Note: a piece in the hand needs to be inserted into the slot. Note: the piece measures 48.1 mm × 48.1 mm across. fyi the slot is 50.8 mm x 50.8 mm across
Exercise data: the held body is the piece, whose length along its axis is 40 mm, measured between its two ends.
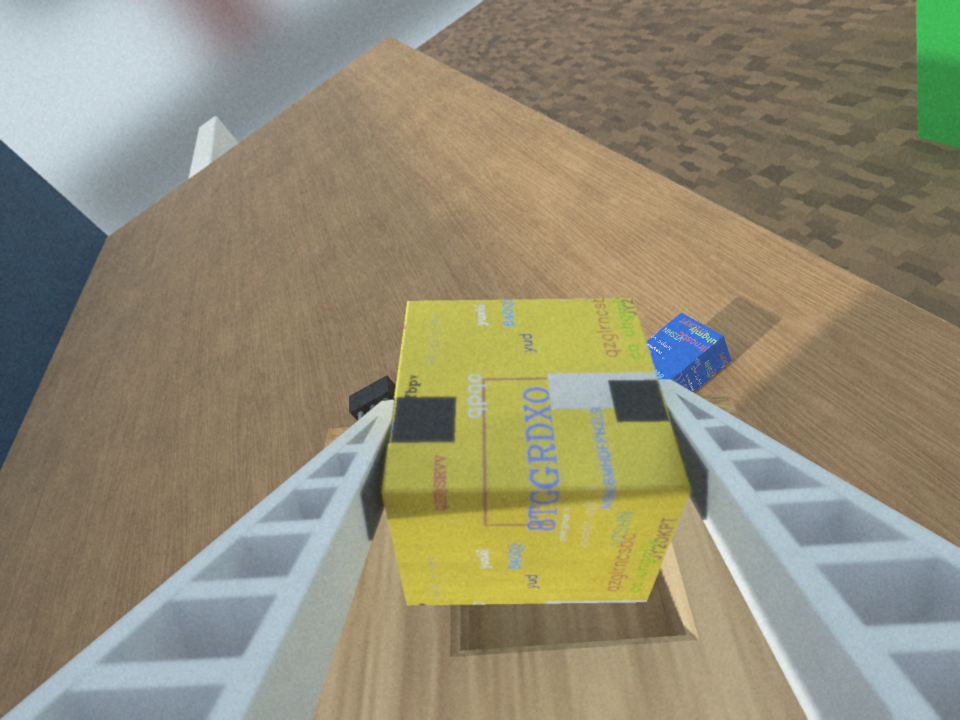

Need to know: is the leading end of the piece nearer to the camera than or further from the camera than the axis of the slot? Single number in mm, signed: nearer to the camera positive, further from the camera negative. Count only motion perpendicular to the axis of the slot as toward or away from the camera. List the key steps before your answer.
Leading end at [520, 502], slot at [558, 537]
Gap along the axis ≈ 19.3 mm
Pushed straight in, it lands at [524, 544]
Its miss has a component of 6.2 px nearer to the camera
Scale that way ≈ 3.59 px/mm
Offset = 6.2 / 3.59 = 1.7 mm
Answer: 1.7
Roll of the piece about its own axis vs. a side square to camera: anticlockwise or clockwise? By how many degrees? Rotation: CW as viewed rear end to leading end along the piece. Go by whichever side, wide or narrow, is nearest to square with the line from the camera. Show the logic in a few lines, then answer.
Across its leading end, its midline runs from [415, 503] to [624, 500]
Square to the camera, that would run from [417, 494] to [626, 509]
So it's rolled about 6° anticlockwise
Answer: 6° anticlockwise
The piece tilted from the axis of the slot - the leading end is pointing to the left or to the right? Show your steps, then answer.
Leading end at [520, 502]
30 mm back along its center line: [525, 415]
If it were straight, that would be at [511, 416]
The difference has a component of 13.9 px to the right
At about 5.12 px/mm, that's 13.9 / 5.12 = 2.7 mm
Its rear end leans asin(2.7 / 30) = 5° that way, so its leading end points to the left
Answer: Left
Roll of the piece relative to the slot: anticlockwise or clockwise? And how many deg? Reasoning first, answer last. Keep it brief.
Across its leading end, its midline runs from [415, 503] to [624, 500]
Matched to the slot, that would run from [415, 505] to [624, 498]
So it's rolled about 1° clockwise
Answer: 1° clockwise
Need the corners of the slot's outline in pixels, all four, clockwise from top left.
[459, 464], [638, 449], [687, 631], [459, 647]
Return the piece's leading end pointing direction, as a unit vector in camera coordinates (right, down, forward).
[0.01, 0.72, 0.69]
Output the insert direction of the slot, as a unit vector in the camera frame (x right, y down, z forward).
[0.10, 0.72, 0.69]
